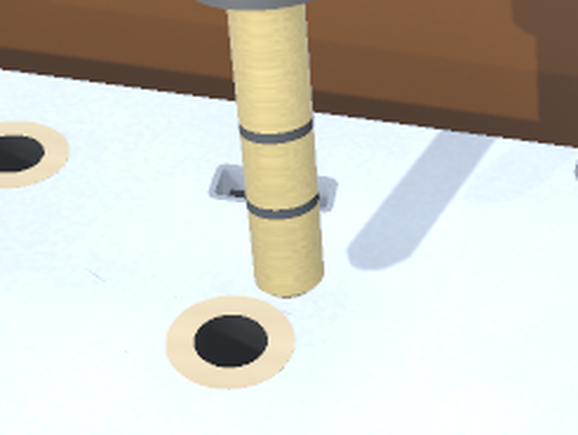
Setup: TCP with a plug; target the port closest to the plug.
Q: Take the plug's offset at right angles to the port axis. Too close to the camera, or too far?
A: Too close.
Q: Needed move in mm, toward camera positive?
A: -0.9 mm
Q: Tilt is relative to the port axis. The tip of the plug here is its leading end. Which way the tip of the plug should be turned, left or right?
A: It should be turned to the left.
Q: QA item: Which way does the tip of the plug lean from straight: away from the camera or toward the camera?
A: The tip leans 8.6° toward the camera.
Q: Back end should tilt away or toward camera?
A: toward
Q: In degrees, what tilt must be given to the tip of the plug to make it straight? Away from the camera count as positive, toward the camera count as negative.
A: +8.6°
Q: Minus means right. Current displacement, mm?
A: -5.1 mm
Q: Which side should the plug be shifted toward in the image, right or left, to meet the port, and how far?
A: Left, 5.1 mm
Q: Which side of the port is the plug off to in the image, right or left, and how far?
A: Right, 5.1 mm
